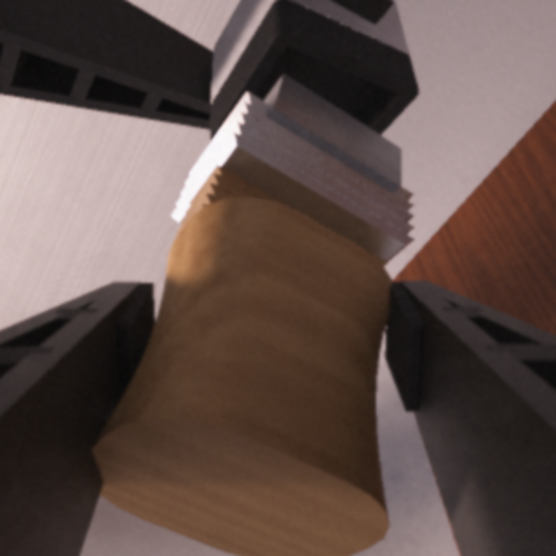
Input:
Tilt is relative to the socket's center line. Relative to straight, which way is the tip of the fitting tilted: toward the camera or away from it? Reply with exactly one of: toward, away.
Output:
away
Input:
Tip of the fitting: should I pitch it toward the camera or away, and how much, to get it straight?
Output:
Toward, 12°
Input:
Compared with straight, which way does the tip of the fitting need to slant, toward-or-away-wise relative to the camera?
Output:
Toward the camera
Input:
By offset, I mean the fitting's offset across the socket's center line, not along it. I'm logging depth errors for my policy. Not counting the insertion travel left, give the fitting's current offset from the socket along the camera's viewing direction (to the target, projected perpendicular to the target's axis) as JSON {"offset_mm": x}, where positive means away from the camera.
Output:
{"offset_mm": -1.5}
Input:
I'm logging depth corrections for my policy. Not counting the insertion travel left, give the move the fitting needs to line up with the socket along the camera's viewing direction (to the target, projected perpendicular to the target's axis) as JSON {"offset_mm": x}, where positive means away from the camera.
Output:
{"offset_mm": 1.5}
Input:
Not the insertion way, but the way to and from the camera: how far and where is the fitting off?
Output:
1.5 mm too close to the camera
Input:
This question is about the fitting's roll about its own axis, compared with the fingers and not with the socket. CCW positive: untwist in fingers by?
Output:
+31°
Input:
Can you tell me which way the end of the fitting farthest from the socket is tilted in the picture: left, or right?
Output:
Left
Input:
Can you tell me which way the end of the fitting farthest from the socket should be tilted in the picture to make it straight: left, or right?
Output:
Right
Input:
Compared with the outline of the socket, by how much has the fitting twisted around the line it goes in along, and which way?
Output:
Clockwise, 2°.
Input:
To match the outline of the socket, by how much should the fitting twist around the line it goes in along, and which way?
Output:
Anticlockwise, 2°.
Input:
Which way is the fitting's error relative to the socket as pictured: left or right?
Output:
Left
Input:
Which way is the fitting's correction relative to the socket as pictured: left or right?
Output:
Right
